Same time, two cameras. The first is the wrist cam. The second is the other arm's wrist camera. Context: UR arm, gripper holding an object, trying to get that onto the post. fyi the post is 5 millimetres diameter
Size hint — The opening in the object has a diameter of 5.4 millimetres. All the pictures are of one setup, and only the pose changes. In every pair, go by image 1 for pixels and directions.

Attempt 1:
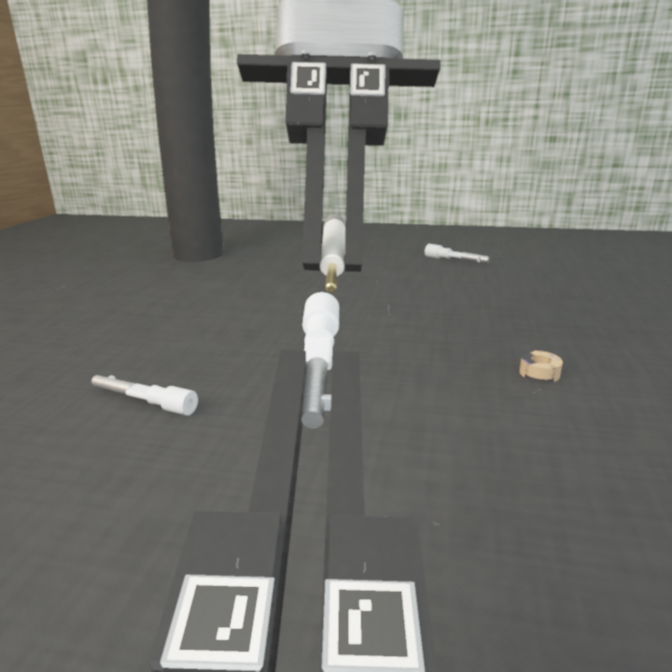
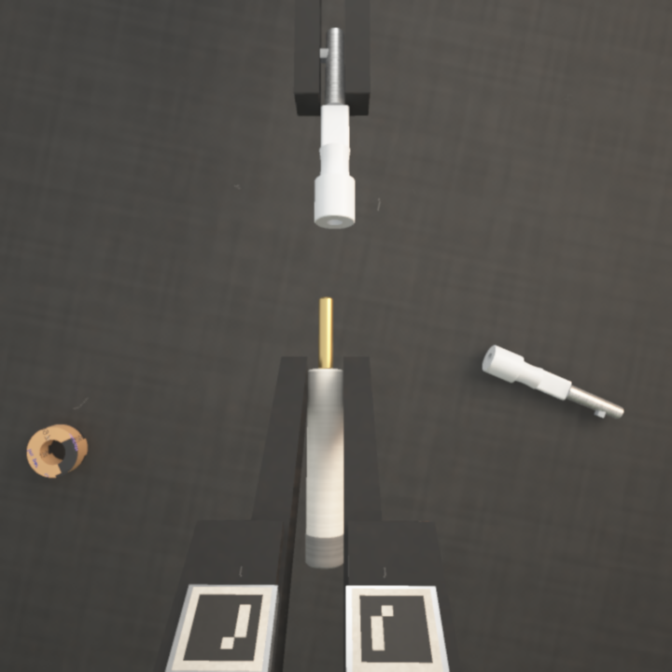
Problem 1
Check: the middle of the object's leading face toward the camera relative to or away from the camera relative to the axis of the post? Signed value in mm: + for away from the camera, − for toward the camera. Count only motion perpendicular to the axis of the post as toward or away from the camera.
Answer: -3.9

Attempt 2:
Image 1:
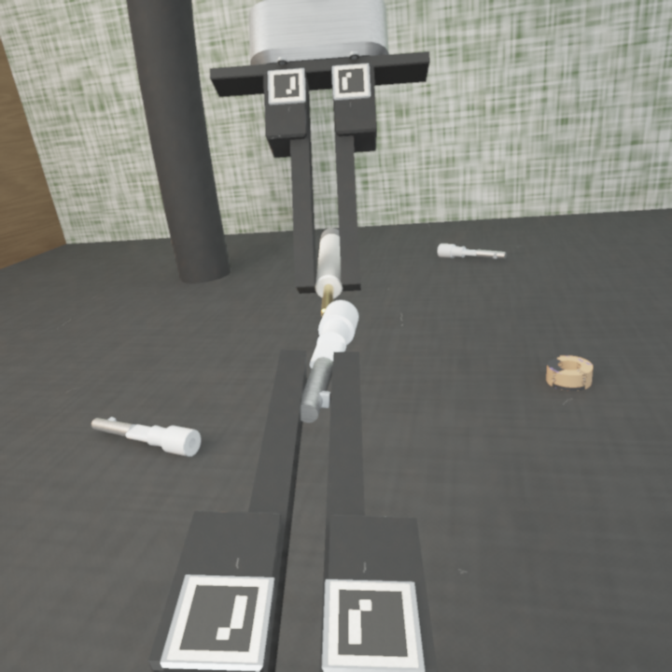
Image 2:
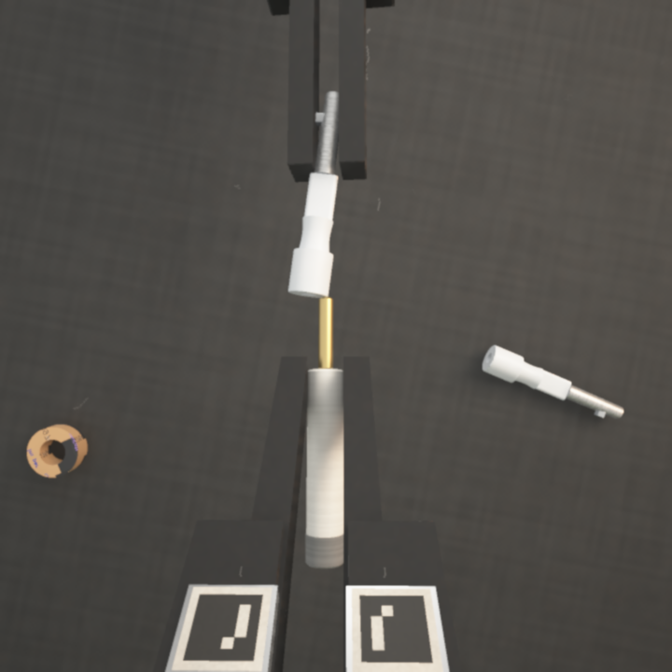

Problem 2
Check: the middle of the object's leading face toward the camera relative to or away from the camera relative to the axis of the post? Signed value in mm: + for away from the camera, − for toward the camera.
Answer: -0.4

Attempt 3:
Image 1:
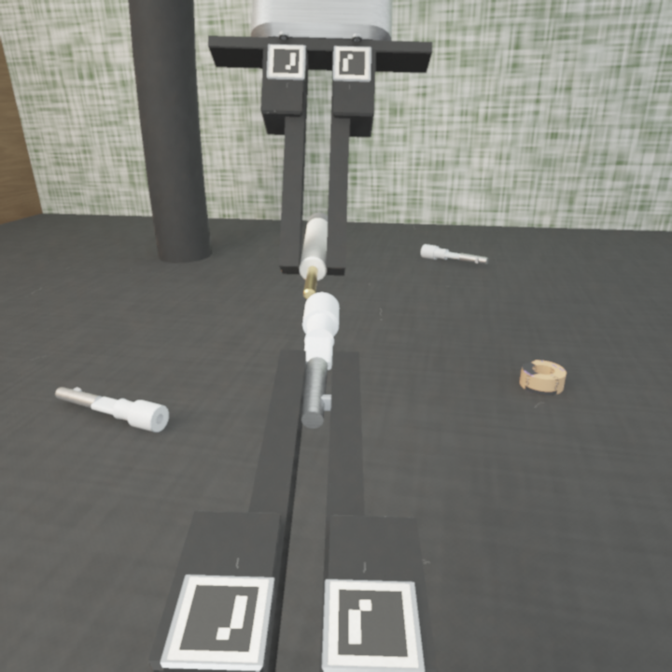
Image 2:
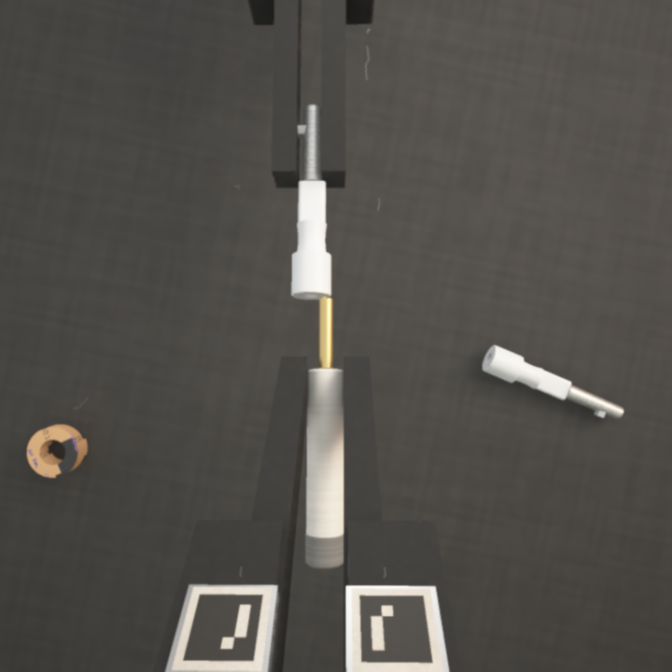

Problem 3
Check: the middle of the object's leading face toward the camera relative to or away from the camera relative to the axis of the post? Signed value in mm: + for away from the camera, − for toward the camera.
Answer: 4.1

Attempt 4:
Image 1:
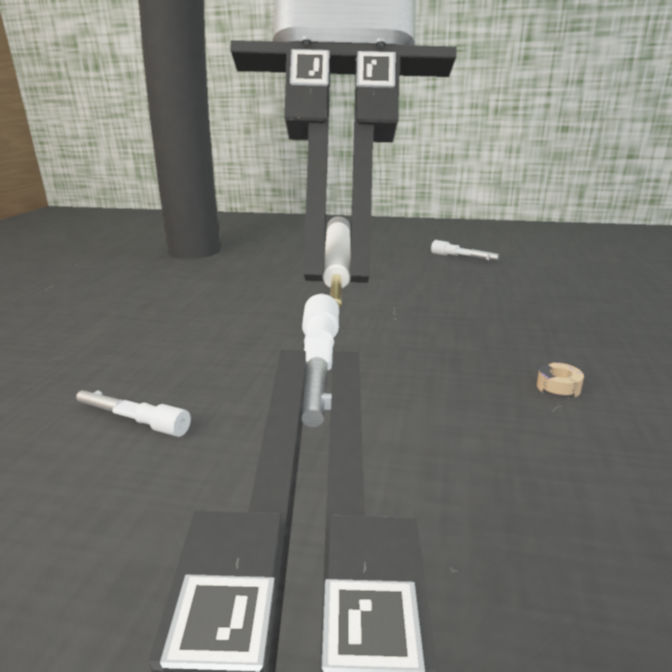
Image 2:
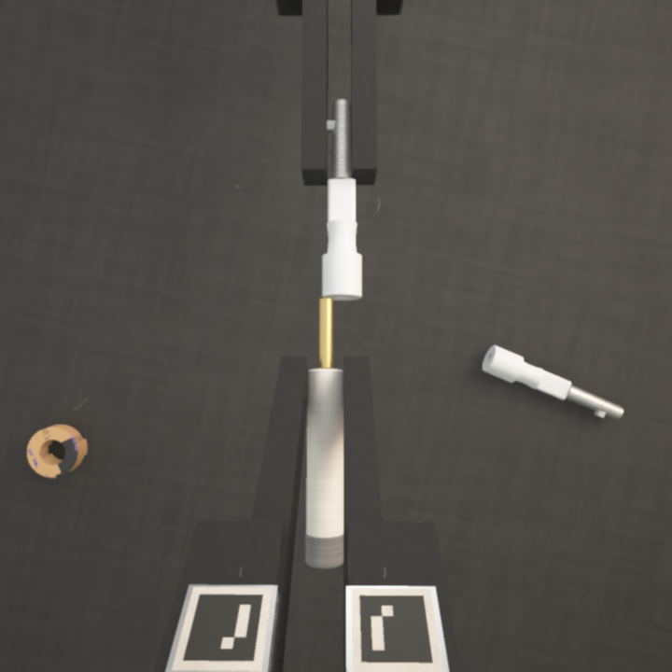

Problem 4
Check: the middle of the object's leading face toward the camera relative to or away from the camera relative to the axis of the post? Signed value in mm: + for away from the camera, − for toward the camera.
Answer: 2.2
